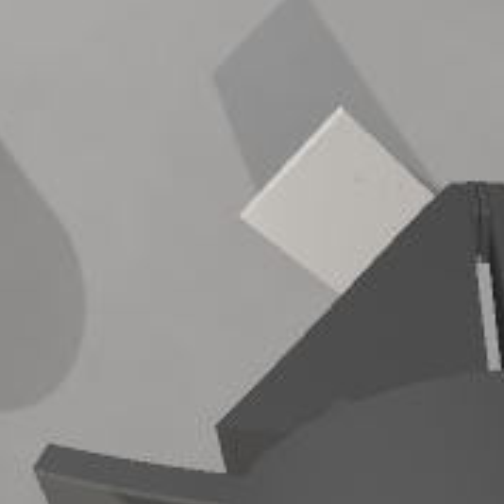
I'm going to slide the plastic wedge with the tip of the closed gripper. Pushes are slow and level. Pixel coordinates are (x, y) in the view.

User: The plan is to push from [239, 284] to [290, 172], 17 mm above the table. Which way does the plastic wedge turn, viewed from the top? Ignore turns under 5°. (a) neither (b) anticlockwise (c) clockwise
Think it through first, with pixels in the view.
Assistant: In the view, it goes mostly up.
The center of mass is at [342, 204].
The push's line passes left of the center of mass.
Pushing up, left of the center of mass, turns it clockwise.
Answer: c
